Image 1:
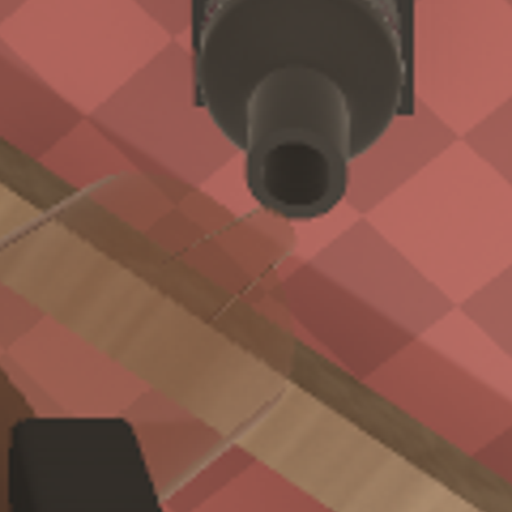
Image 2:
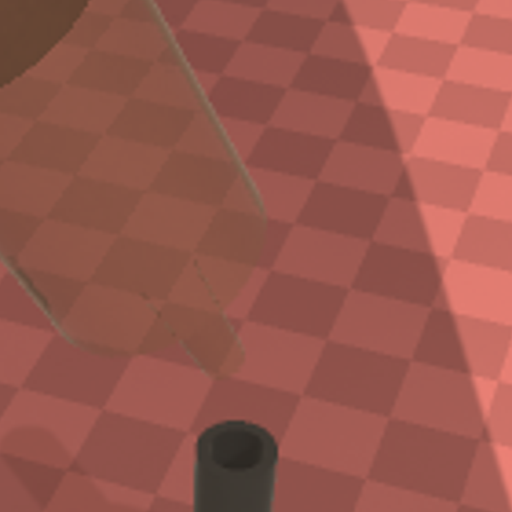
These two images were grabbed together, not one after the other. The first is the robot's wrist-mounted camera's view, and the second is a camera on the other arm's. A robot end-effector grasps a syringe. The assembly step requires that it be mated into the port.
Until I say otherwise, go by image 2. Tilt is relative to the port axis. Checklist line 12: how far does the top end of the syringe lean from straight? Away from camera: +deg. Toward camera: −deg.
-12°

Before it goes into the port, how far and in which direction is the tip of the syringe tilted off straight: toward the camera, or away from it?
12° away from the camera
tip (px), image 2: (224, 360)
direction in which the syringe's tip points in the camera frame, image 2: [0.43, 0.44, 0.79]
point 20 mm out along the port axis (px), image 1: (292, 285)
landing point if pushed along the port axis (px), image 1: (274, 167)
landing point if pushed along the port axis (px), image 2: (218, 451)
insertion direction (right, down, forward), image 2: [0.00, 0.63, 0.78]
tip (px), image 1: (270, 232)
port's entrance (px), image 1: (295, 174)

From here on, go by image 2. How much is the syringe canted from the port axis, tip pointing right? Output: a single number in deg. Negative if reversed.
24
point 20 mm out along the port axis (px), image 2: (247, 295)

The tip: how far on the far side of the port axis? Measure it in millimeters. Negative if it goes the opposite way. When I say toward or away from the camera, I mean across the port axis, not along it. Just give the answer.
-0.4

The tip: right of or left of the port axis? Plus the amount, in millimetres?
1.8 mm left

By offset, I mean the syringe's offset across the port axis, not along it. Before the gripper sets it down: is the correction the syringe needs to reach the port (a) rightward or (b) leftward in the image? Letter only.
a
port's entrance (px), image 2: (236, 449)
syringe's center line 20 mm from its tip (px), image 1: (138, 325)
